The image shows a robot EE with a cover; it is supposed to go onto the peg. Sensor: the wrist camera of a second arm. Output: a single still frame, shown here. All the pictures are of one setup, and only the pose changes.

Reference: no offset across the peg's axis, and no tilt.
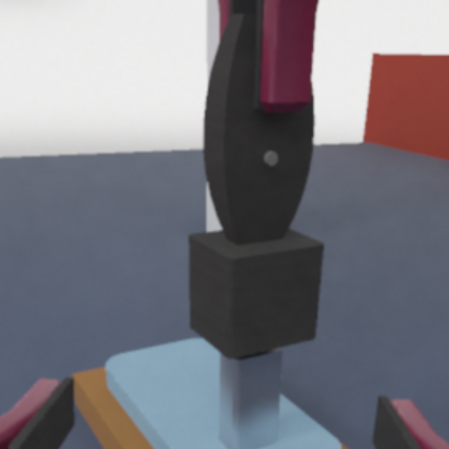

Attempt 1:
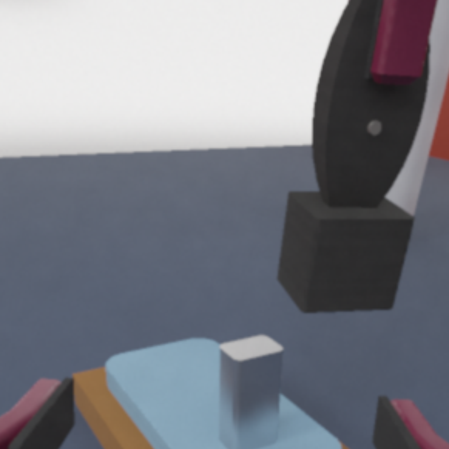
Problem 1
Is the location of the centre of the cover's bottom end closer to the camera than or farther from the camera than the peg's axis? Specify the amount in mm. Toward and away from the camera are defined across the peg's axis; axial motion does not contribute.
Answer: farther, 15.3 mm
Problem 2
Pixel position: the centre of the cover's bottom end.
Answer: [333, 293]
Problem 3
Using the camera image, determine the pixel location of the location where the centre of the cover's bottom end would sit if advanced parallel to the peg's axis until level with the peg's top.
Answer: [329, 329]
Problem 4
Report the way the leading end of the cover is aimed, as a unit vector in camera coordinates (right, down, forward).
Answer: [-0.08, 0.85, 0.52]
